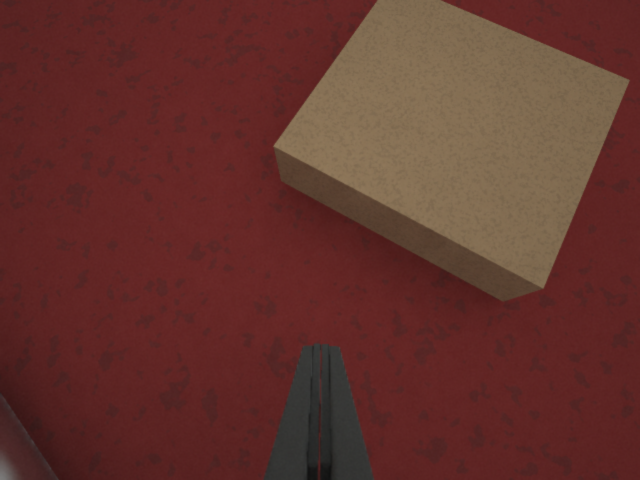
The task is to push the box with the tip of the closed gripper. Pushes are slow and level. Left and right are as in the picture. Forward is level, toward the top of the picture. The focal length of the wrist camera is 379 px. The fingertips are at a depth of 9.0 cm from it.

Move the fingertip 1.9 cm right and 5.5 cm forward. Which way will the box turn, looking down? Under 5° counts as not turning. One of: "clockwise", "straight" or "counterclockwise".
clockwise
